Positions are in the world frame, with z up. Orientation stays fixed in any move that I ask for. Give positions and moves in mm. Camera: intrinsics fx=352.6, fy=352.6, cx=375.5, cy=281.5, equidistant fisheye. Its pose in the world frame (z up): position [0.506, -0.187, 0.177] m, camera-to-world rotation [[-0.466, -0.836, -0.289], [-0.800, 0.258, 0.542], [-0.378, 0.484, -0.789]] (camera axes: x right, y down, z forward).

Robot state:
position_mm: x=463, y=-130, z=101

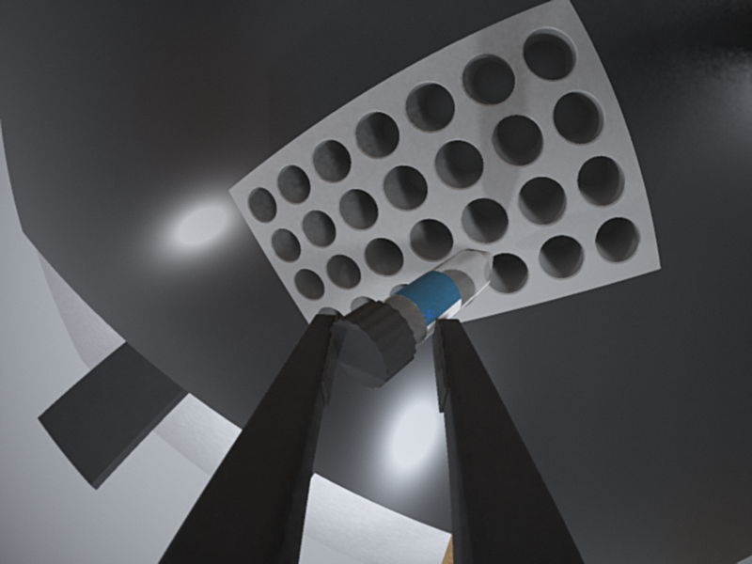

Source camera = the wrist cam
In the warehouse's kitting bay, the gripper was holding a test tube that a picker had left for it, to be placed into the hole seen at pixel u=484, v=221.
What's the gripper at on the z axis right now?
101
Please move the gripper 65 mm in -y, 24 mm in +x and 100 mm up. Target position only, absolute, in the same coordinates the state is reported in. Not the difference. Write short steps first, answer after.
Now at x=463, y=-130, z=101
Move by x=24, y=-65, z=100
x: 463 + 24 = 487
y: -130 - 65 = -195
z: 101 + 100 = 201
Answer: x=487, y=-195, z=201
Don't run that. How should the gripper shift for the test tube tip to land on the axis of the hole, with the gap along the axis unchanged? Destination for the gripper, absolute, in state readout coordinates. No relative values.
x=475, y=-132, z=101
